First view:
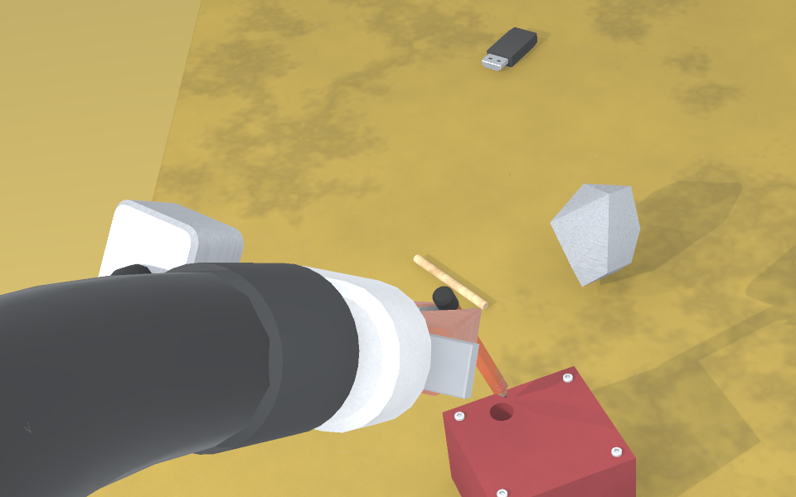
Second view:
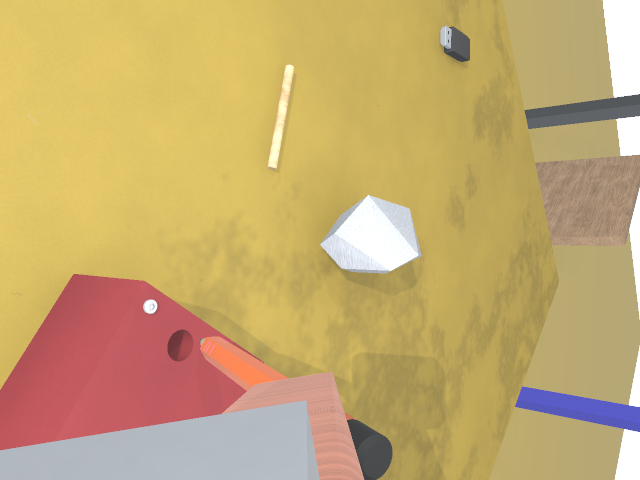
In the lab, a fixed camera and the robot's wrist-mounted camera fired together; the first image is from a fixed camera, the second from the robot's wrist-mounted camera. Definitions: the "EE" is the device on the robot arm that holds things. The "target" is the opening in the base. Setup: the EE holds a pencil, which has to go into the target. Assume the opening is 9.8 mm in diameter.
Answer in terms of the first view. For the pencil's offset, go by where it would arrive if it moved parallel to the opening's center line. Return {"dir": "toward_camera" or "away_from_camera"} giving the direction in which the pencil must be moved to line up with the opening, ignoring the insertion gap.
{"dir": "toward_camera"}
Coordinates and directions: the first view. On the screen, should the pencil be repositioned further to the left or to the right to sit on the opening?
It should be repositioned further to the left.
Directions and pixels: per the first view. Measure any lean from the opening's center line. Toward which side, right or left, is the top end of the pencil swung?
left
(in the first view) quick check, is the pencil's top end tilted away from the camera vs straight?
no
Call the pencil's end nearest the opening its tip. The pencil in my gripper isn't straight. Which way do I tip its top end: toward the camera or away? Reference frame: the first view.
Away from the camera.
